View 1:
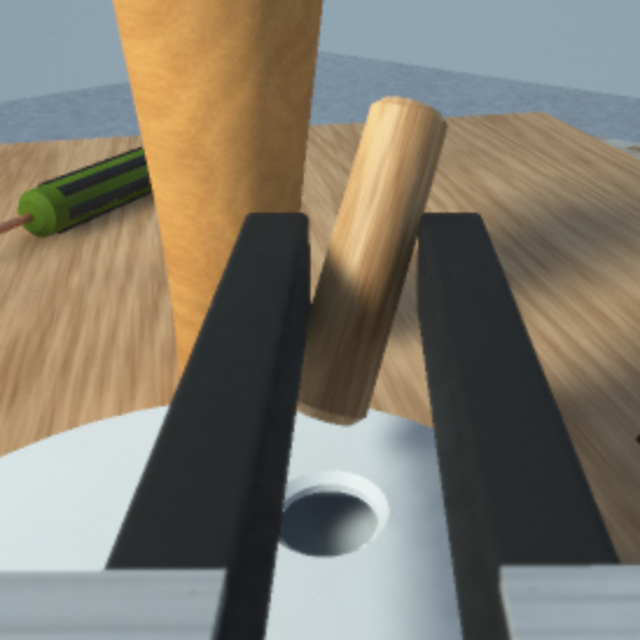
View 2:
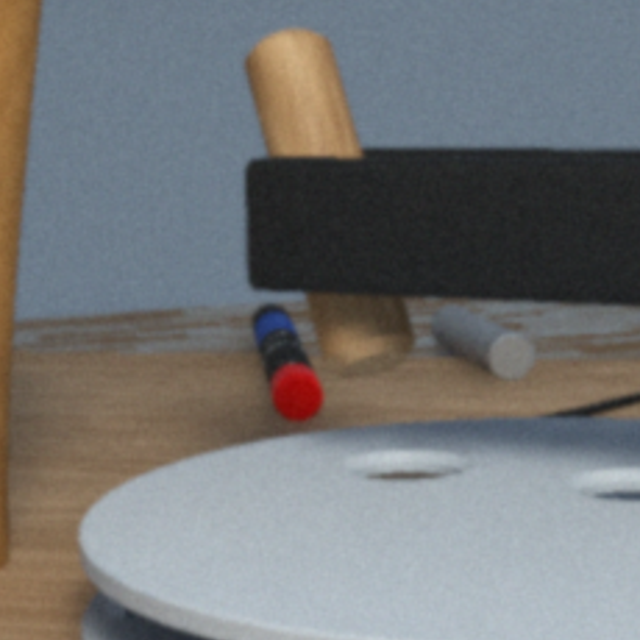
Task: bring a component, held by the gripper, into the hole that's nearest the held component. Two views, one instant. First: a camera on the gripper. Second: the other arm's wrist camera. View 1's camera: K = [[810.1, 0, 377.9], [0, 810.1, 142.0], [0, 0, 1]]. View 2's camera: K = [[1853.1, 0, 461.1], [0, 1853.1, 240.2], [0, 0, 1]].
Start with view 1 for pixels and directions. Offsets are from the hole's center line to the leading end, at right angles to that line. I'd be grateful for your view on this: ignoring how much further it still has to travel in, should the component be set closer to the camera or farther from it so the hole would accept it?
closer

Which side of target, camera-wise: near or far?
Far.

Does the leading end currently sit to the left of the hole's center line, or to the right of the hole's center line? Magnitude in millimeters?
1 mm left

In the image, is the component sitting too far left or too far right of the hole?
Left

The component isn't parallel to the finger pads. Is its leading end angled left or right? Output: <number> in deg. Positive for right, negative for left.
-16.5

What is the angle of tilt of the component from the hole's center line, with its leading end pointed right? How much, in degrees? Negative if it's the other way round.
-17.9

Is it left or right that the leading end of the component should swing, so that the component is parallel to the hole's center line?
Right

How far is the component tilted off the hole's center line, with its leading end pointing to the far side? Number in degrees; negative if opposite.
-24.3
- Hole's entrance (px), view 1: (327,510)
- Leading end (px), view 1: (322,415)
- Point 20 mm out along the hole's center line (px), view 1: (326,412)
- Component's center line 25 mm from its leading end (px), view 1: (362,279)
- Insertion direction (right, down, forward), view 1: [0.00, 0.96, 0.26]
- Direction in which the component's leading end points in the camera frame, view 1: [-0.28, 0.94, -0.17]
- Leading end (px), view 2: (373,365)
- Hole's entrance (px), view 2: (406,464)
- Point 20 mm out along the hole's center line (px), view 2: (404,340)
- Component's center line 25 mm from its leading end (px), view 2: (334,224)
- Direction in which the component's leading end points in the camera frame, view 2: [0.27, 0.90, -0.34]
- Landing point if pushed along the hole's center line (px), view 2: (374,463)
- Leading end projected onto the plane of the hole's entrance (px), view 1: (323,491)
